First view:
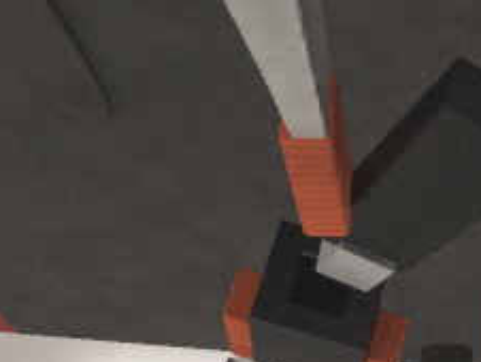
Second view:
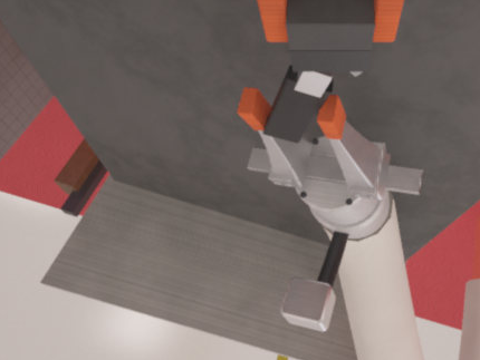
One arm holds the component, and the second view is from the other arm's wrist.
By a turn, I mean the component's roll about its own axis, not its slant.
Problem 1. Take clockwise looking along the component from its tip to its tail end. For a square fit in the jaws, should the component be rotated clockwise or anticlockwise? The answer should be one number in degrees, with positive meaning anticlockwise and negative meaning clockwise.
-11
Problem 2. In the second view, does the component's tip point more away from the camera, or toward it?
Toward
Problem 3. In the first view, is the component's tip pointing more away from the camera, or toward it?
Away
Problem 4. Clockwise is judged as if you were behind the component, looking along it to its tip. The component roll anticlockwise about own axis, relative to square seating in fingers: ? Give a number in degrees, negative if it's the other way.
-11
